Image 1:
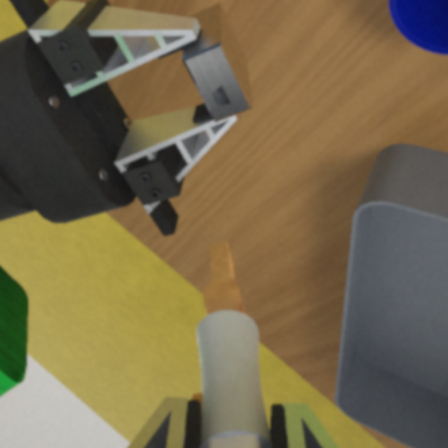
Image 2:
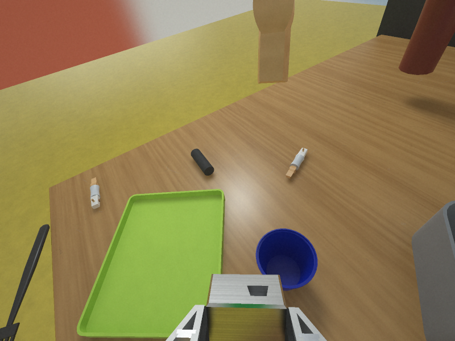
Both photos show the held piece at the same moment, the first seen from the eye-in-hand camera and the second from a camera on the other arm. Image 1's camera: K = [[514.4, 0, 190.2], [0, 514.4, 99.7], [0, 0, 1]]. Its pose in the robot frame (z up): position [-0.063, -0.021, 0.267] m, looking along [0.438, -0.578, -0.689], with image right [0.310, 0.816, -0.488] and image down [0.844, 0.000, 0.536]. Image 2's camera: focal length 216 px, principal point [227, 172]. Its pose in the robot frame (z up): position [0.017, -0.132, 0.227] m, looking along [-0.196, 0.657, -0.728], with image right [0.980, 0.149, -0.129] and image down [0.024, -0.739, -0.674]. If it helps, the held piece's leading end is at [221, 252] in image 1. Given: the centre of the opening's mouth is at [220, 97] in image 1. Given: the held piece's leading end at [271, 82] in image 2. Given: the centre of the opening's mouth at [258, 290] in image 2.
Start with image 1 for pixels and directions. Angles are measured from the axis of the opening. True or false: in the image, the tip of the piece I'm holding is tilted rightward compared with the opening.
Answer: False
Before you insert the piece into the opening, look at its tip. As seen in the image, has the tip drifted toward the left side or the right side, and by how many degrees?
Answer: The left side, 3 degrees
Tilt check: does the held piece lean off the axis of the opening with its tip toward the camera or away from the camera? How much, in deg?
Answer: 0°
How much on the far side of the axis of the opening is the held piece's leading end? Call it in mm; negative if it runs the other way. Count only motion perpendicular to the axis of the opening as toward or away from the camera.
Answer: 3.4
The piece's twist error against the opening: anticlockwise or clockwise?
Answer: The twist error is clockwise.
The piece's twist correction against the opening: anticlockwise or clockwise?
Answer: The twist correction is anticlockwise.
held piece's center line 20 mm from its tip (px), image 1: [227, 331]
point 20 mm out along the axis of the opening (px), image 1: [221, 128]
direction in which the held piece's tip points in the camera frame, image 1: [0.00, -0.48, 0.88]
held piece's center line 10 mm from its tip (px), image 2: [273, 34]
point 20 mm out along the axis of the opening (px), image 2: [258, 242]
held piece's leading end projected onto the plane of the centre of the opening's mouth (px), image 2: [266, 295]
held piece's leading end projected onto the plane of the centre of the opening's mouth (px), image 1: [218, 105]
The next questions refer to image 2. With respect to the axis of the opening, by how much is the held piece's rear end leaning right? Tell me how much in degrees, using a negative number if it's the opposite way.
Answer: 1
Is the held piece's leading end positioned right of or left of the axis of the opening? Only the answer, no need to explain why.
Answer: right
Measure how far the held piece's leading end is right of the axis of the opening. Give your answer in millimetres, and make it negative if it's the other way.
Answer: 3.0
